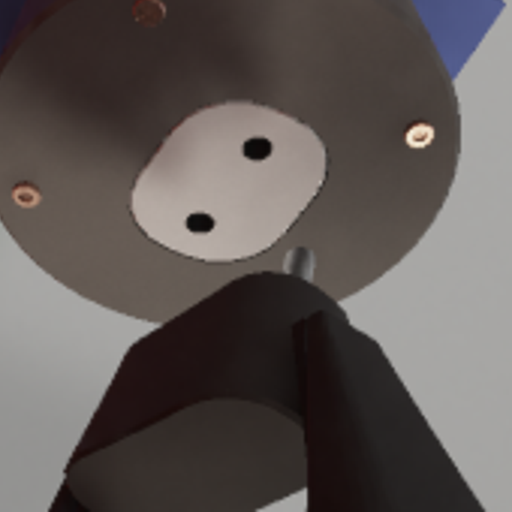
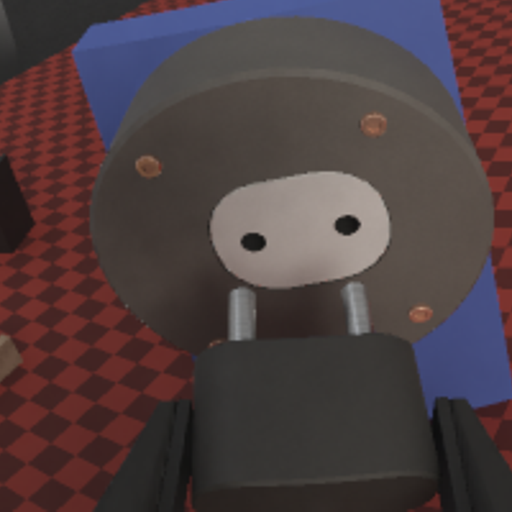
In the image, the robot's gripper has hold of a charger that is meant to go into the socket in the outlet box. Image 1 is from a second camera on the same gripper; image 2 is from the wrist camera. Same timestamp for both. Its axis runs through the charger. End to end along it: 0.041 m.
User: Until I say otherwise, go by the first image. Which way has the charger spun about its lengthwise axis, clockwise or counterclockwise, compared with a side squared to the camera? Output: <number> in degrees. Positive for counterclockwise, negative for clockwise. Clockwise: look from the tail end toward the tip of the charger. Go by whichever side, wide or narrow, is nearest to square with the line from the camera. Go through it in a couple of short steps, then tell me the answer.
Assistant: Across its tip, its midline runs from x=244, y=280 to x=264, y=296
Square to the camera, that would run from x=241, y=284 to x=268, y=291
So it's rolled about 32° clockwise
Final answer: -32
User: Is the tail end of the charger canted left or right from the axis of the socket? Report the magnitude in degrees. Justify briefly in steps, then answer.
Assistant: Tip at x=254, y=288
30 mm back along its center line: x=211, y=416
If it were straight, that would be at x=264, y=435
The difference has a component of 51.8 px left
At about 8.29 px/mm, that's 51.8 / 8.29 = 6.2 mm
Its tail end leans asin(6.2 / 30) = 12° that way, so its tip points right
Final answer: left, 12 degrees
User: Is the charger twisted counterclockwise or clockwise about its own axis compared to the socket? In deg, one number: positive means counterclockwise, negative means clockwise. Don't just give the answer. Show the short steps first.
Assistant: Across its tip, its midline runs from x=244, y=280 to x=264, y=296
Matched to the socket, that would run from x=242, y=281 to x=266, y=294
So it's rolled about 14° clockwise
Final answer: -14
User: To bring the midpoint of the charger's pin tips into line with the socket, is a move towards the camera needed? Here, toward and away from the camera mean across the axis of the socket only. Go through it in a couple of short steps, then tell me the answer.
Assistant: The first image: tip at x=254, y=288, socket at x=228, y=187
The second image: tip at x=298, y=291, socket at x=300, y=234
Let g be the gap along the axis, d the offset away from the first image's camera, and s the offset to the right in the first image
s ≈ 3.3 mm
In the first image it looks 16.5 mm out along the axis: 0.6 g + 0.8 d - 0.01 s = 16.5
In the second image it looks 10.4 mm out along the axis: 0.6 g - 0.58 d - 0.55 s = 10.4
Solving: g = 23.4 mm, d = 3.1 mm
Final answer: yes
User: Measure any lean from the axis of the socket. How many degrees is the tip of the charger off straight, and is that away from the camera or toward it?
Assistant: 7°, away from the camera
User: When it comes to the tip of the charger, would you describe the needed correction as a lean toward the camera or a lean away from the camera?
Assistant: Toward
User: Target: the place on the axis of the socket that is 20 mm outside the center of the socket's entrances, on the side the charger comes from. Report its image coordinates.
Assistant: x=230, y=260
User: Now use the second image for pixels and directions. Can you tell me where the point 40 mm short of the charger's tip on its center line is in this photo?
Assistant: x=316, y=496
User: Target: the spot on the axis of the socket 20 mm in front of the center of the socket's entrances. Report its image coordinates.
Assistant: x=299, y=296
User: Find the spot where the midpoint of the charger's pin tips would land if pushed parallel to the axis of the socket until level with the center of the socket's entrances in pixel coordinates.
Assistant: x=298, y=216
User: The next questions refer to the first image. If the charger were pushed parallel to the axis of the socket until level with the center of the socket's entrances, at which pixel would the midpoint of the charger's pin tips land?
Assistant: x=248, y=199
